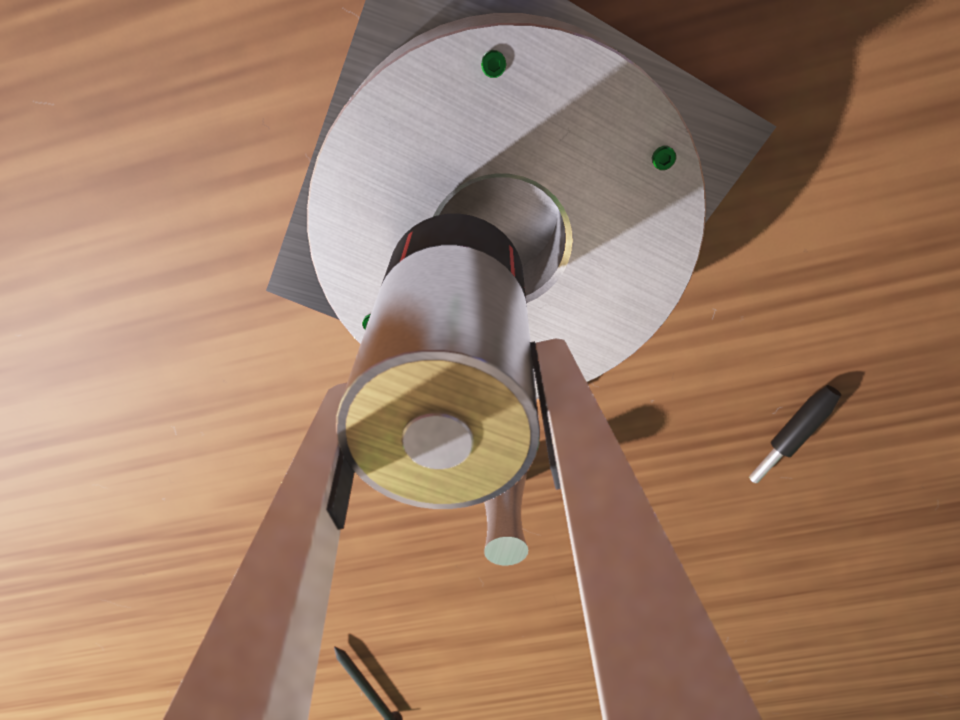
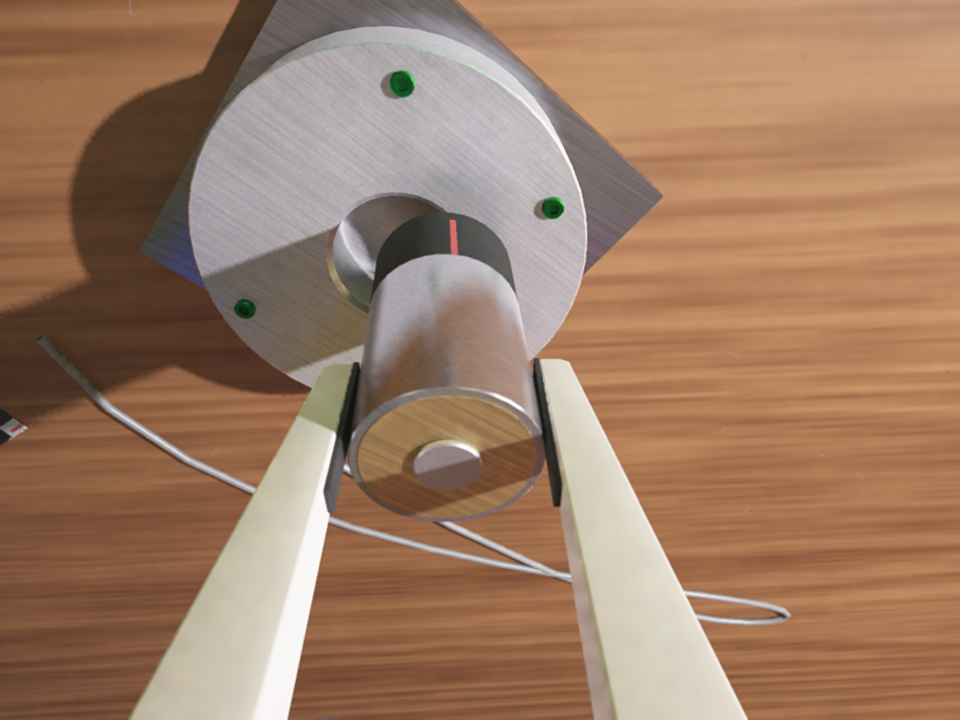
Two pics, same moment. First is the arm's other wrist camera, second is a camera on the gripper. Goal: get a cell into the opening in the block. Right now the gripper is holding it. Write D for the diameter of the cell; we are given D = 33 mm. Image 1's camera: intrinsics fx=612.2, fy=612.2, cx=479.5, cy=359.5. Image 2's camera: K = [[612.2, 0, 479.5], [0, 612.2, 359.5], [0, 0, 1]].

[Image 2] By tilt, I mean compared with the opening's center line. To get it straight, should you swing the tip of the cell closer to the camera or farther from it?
farther

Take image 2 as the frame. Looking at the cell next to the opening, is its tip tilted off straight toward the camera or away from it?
Its tip is tilted off toward the camera.

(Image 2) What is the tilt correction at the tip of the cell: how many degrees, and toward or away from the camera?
2° away from the camera

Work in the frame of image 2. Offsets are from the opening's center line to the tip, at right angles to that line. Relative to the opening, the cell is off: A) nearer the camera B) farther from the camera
A

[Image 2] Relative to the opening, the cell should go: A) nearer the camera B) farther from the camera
B

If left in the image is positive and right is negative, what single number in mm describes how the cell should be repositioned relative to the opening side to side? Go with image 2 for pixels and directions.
+11.4 mm
